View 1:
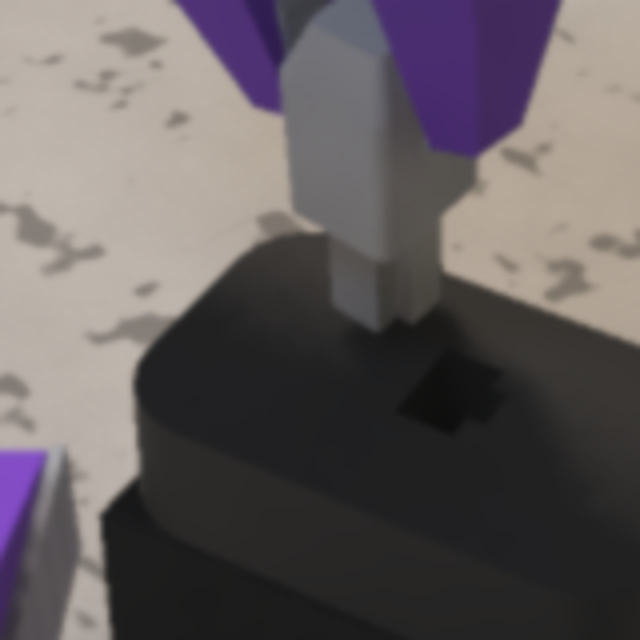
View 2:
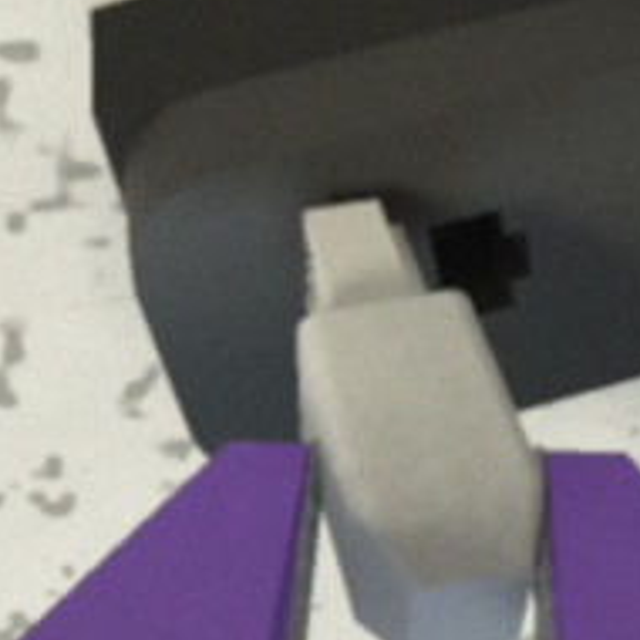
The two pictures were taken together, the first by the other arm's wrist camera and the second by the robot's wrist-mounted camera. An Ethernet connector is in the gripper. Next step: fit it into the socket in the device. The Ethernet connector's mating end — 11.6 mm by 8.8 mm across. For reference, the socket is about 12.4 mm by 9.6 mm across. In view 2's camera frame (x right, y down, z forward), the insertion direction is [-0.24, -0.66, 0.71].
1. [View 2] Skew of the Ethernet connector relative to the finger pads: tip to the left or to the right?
Left

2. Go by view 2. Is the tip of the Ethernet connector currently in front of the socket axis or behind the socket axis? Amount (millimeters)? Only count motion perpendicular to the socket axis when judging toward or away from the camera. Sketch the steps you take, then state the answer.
View 2: tip at (340, 252), socket at (473, 268)
View 1: tip at (388, 291), socket at (450, 391)
Let g be the gap along the axis, d the offset away from view 2's camera, and s the offset to the right in view 2
s ≈ -11.2 mm
In view 2 it looks -6.6 mm out along the axis: 0.62 g + 0.78 d + 0.06 s = -6.6
In view 1 it looks 10.9 mm out along the axis: 0.74 g - 0.64 d - 0.2 s = 10.9
Solving: g = 3.0 mm, d = -10.0 mm
Answer: In front, 10.0 mm

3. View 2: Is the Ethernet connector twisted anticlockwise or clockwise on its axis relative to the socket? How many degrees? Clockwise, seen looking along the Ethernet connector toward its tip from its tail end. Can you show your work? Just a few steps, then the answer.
Across its tip, its midline runs from (293, 259) to (386, 244)
Matched to the socket, that would run from (294, 265) to (386, 238)
So it's rolled about 10° clockwise
Answer: Clockwise, 10°

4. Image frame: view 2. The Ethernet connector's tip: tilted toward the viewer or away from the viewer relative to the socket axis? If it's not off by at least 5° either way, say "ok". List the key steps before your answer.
If it were straight, the Ethernet connector would be seen about 35° from end-on
It's seen about 44° from end-on
Its tail end leans 44 - 35 = 9° away from the viewer, so its tip points toward the viewer
Answer: Toward
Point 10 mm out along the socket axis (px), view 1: (454, 321)
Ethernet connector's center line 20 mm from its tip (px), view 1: (383, 163)
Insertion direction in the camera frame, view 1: [-0.07, 0.73, 0.68]
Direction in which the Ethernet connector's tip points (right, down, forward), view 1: [-0.02, 0.63, 0.78]
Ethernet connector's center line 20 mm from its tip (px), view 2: (395, 411)
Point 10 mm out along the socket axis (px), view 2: (501, 328)
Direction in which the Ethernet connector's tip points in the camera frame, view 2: [-0.28, -0.75, 0.60]
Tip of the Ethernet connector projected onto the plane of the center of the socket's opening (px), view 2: (334, 234)
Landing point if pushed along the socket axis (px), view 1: (387, 311)
